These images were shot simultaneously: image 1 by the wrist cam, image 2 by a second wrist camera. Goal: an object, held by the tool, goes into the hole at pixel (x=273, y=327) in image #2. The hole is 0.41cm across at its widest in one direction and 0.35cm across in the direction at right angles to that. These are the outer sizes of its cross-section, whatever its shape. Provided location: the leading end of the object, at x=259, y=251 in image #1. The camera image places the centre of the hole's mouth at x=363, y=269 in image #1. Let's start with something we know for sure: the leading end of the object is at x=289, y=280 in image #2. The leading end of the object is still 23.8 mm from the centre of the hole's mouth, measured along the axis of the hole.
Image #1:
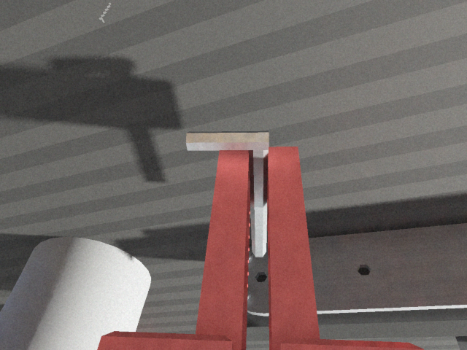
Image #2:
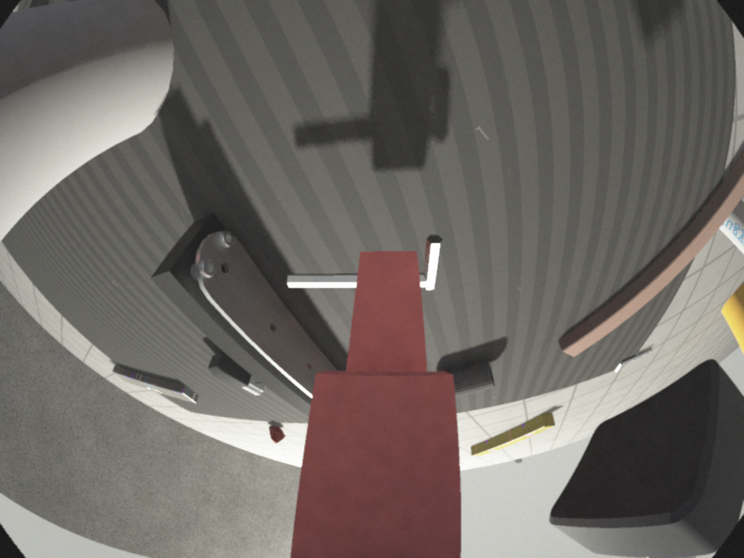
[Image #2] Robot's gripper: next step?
Tilt the object's tail end 9° toward the top of the picture and 9° toward the viewer, pivoting on its leading end. Shift the object 1.4 cm toward the bottom of the picture and 2.3 cm away from the viewer. Then slide it straight in.
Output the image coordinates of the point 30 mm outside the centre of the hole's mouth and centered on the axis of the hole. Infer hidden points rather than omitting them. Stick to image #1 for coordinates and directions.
x=360, y=205
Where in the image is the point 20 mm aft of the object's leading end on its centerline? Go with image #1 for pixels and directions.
x=258, y=201
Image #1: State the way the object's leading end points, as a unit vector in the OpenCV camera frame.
[0.06, 0.71, 0.71]
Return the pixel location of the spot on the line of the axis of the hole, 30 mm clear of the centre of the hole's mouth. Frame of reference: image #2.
x=346, y=317
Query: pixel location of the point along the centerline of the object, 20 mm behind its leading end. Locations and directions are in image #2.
x=362, y=280
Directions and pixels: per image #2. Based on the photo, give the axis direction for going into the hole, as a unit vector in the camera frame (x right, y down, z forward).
[-0.96, 0.18, 0.23]
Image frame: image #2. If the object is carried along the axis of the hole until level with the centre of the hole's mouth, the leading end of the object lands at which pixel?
x=226, y=293
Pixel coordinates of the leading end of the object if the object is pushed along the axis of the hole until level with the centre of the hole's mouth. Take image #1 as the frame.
x=276, y=294
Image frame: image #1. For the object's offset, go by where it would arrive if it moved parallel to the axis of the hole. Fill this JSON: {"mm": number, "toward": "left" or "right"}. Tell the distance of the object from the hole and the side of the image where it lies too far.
{"mm": 27, "toward": "left"}
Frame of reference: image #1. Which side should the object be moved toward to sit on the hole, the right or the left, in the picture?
right
